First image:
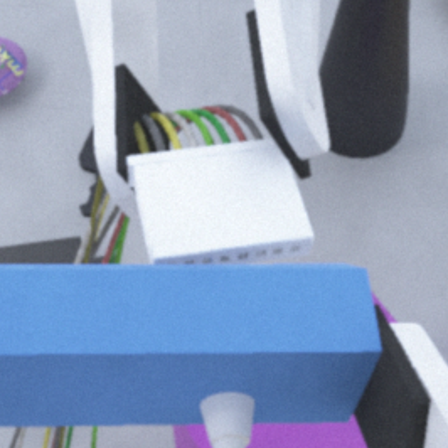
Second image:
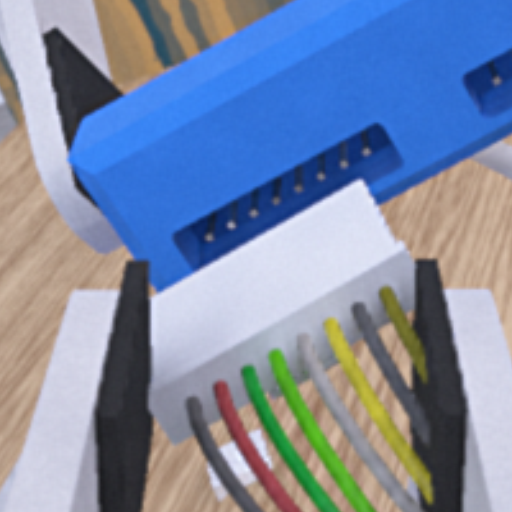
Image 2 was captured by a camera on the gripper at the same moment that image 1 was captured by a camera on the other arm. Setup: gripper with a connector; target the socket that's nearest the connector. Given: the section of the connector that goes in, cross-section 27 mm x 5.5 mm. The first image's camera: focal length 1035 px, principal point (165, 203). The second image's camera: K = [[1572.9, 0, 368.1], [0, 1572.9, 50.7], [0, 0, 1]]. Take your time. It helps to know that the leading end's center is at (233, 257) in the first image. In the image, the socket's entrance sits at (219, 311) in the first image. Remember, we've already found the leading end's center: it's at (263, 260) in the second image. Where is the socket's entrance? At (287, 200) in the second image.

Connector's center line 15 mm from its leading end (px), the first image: (214, 187)
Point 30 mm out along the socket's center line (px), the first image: (207, 163)
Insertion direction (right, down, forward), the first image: [0.04, 0.80, -0.59]
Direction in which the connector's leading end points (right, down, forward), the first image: [0.18, 0.78, -0.60]
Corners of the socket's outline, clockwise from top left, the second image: (168, 235), (379, 120), (406, 165), (197, 278)
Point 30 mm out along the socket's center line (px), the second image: (283, 323)
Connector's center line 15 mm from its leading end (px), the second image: (280, 317)
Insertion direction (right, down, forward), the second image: [-0.04, -0.30, 0.95]
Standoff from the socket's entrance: 10.8 mm
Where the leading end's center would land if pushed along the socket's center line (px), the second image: (266, 219)
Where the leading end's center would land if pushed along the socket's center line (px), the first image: (239, 314)
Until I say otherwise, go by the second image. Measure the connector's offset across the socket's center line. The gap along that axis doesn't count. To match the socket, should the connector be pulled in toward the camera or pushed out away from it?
Pulled in
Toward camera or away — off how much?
2.5 mm away from the camera.
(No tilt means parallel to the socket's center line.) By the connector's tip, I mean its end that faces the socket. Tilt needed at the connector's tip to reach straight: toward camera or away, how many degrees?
Toward, 3°
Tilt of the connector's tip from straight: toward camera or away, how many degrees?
Away, 3°
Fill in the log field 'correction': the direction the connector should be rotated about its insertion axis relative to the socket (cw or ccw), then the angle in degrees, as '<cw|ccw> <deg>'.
ccw 2
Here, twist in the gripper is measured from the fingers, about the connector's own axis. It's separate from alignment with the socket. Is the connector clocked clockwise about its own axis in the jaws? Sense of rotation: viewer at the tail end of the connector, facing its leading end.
No
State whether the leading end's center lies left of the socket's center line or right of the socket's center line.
Left
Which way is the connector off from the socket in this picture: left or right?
left
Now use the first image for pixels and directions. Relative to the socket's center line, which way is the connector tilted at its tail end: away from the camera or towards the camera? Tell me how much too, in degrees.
0 degrees
